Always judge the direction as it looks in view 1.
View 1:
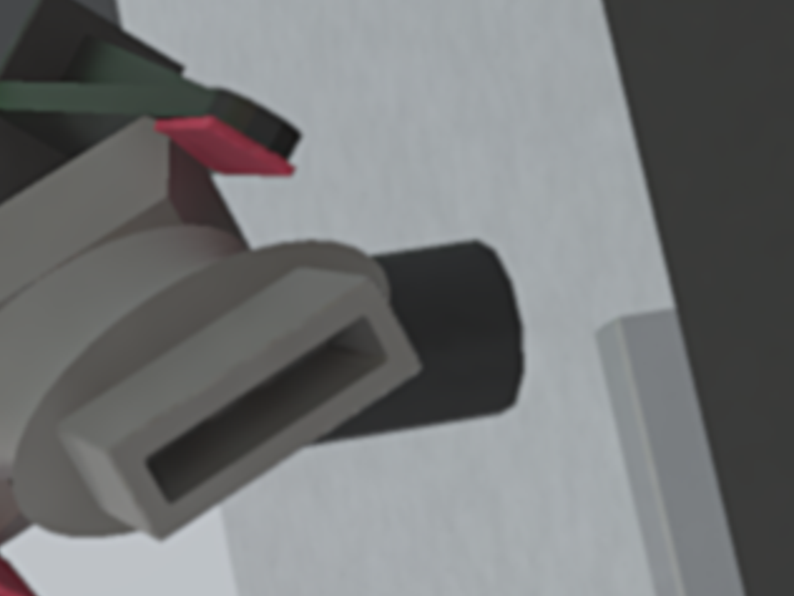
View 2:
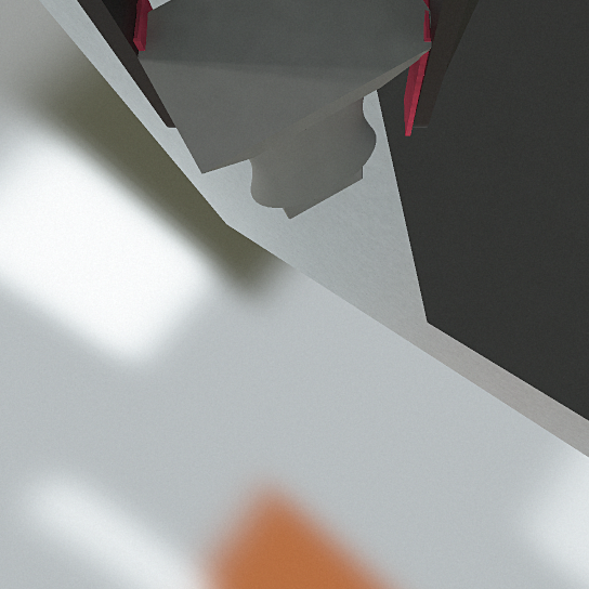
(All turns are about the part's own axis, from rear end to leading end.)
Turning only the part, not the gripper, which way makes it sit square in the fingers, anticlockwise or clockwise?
anticlockwise
